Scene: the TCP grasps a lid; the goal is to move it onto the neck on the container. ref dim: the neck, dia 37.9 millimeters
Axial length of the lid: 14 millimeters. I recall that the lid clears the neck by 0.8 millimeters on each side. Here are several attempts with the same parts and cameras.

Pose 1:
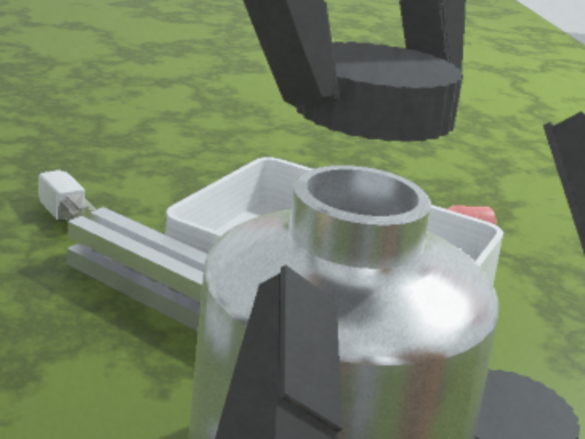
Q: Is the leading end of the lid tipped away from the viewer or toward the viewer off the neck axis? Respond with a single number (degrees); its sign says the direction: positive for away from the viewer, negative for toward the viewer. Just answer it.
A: 0
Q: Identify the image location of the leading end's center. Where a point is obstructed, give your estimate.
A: [373, 112]
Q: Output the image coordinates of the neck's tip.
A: [362, 191]
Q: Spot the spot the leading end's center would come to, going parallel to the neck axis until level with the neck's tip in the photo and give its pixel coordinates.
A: [362, 191]

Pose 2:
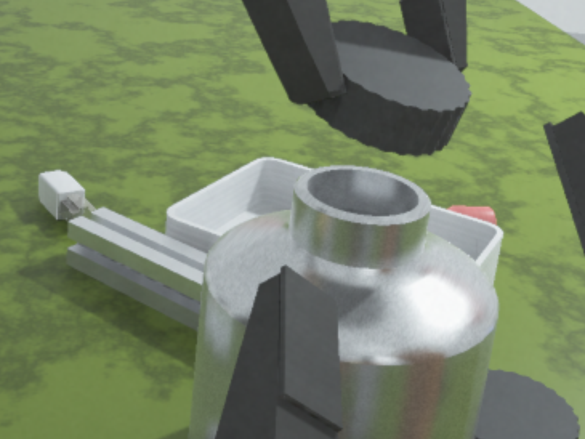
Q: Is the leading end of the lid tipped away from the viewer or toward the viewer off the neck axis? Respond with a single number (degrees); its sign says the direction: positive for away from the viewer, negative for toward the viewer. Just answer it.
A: 11
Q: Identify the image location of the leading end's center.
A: [374, 106]
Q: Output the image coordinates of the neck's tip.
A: [362, 191]
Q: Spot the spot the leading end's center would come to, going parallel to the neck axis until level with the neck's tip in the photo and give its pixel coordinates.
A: [362, 191]

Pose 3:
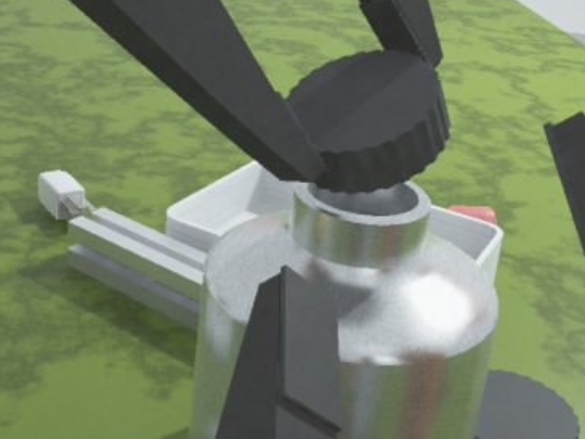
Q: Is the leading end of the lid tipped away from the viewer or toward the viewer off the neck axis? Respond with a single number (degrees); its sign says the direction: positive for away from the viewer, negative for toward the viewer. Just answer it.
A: 21
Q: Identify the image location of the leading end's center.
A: [370, 138]
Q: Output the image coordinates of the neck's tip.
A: [362, 191]
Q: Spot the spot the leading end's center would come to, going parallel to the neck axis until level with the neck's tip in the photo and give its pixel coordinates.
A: [363, 191]

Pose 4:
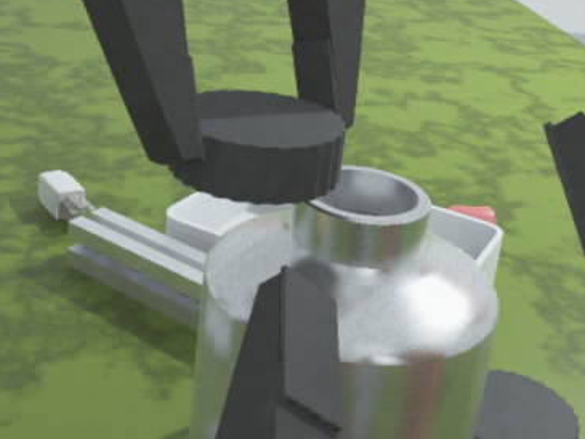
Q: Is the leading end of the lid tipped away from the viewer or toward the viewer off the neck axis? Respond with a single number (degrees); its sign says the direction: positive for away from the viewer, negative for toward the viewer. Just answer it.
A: 0
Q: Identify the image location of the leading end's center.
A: [253, 168]
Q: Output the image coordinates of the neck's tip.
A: [362, 191]
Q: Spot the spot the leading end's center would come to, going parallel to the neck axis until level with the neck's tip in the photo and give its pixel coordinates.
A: [249, 206]

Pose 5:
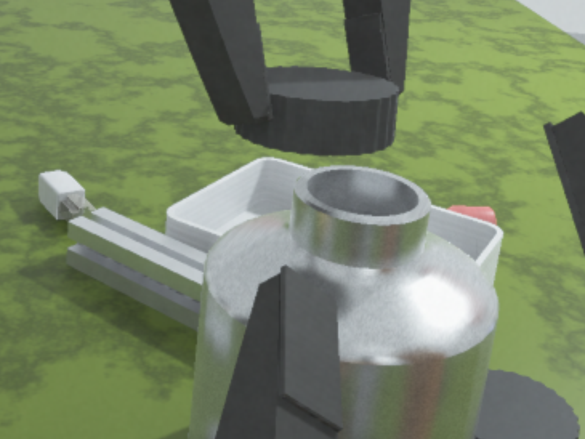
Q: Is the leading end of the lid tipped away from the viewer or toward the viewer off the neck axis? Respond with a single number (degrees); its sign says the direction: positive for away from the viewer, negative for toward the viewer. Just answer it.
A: -4
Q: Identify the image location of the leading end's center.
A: [313, 132]
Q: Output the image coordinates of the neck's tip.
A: [362, 191]
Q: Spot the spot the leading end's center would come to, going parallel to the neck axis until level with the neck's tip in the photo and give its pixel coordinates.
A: [307, 185]

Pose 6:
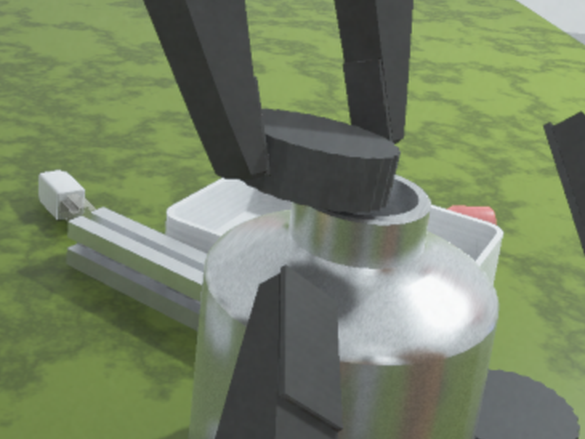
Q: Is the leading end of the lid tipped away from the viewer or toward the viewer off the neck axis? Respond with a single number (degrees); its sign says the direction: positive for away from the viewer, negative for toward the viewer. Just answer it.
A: -8
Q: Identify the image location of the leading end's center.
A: [308, 182]
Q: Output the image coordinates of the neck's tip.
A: [362, 191]
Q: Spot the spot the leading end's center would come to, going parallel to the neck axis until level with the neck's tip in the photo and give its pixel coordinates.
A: [306, 197]

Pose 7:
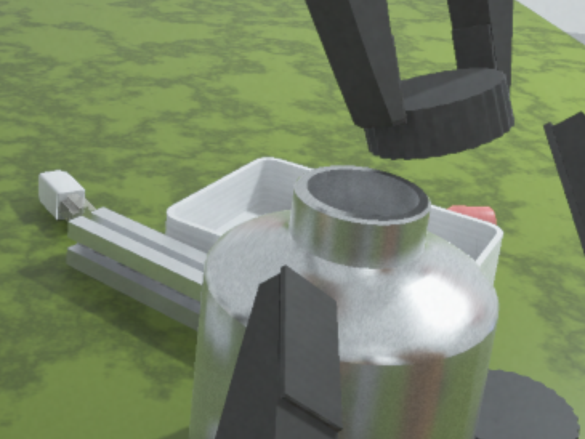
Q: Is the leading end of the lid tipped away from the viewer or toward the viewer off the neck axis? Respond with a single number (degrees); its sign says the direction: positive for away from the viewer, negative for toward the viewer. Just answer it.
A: -2
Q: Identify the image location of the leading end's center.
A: [440, 134]
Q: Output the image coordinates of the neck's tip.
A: [362, 191]
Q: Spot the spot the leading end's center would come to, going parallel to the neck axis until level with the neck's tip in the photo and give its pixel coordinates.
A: [434, 171]
